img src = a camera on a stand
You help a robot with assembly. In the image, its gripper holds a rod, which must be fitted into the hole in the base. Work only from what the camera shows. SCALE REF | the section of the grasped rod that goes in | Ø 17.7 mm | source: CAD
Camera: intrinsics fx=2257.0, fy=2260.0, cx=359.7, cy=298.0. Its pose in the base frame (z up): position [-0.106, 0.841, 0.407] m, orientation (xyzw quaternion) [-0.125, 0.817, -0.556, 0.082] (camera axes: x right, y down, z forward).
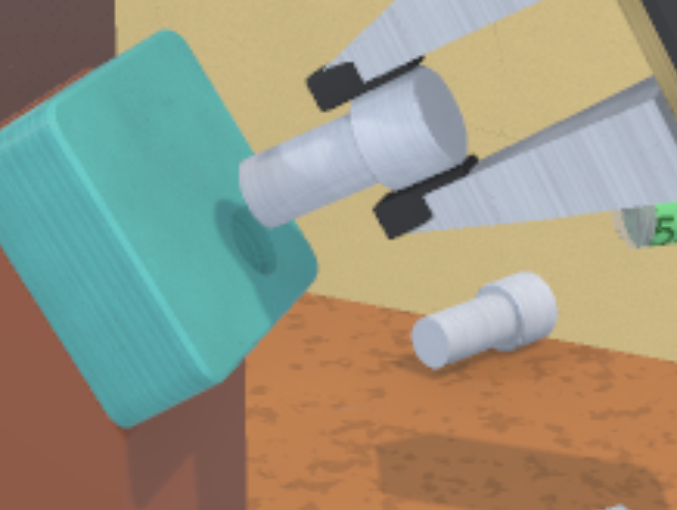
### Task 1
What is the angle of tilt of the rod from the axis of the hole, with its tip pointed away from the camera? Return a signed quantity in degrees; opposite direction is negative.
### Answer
0
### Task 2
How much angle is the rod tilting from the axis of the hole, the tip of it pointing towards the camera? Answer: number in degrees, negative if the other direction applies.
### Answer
0
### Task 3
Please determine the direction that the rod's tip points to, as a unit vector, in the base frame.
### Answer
[0.88, 0.00, -0.47]
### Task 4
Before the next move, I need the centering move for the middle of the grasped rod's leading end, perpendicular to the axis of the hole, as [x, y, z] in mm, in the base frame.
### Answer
[-5.6, -5.9, -8.7]
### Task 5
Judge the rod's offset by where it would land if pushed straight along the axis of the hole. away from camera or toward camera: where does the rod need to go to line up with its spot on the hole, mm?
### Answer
away from camera, 7.1 mm
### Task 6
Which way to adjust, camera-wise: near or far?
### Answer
Far.
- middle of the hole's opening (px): (253, 241)
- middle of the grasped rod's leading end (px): (259, 193)
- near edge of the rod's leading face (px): (245, 200)
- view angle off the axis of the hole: 63°
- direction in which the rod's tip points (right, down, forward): [-0.84, 0.34, 0.42]
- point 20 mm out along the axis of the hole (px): (319, 206)
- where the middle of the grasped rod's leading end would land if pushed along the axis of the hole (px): (223, 213)
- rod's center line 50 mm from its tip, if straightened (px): (432, 100)
